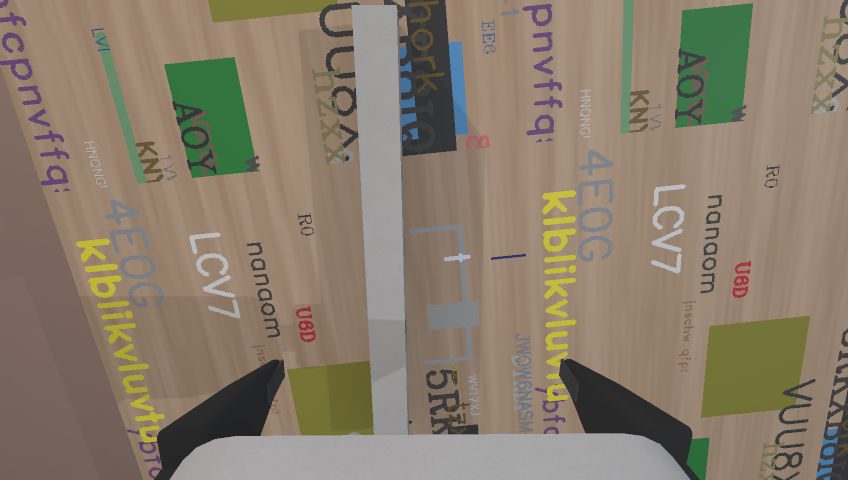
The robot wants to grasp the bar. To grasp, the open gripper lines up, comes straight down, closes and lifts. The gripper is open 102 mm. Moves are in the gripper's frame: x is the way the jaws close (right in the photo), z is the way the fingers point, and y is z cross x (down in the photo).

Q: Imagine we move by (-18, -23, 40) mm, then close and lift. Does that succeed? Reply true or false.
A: false

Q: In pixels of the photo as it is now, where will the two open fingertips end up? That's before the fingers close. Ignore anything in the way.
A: (267, 271) and (495, 272)

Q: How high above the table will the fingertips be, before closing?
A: 35 mm
